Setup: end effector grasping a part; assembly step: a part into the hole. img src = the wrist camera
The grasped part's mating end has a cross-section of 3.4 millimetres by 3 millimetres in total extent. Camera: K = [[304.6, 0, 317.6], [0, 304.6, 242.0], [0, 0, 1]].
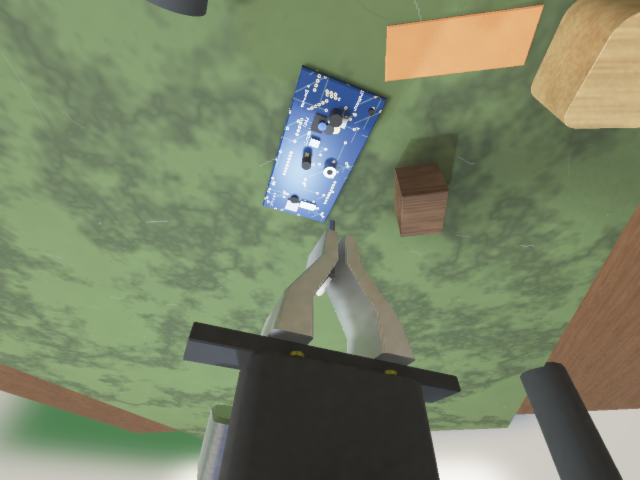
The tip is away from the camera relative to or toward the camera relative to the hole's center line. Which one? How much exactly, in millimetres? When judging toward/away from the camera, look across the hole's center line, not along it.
Away, 1.0 mm
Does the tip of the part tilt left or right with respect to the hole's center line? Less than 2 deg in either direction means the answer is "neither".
neither
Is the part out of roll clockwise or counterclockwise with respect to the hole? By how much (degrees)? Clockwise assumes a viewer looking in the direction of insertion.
Unclear from this view: probably between 36 deg clockwise and 14 deg counterclockwise. I'd look again from closer, or from another side.
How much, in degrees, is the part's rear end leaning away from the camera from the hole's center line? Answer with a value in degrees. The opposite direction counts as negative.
-1
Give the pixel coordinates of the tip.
[331, 221]
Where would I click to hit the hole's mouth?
[329, 172]
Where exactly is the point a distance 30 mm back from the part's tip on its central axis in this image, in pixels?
[330, 265]
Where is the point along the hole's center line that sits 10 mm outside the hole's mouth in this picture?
[329, 181]
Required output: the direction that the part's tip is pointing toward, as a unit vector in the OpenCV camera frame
[0.05, -0.72, 0.69]
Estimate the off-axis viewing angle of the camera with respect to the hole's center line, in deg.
34 deg
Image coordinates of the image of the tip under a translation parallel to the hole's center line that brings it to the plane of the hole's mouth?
[331, 173]
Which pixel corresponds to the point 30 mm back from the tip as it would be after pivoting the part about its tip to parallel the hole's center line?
[332, 266]
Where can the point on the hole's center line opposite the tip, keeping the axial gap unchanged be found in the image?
[330, 220]
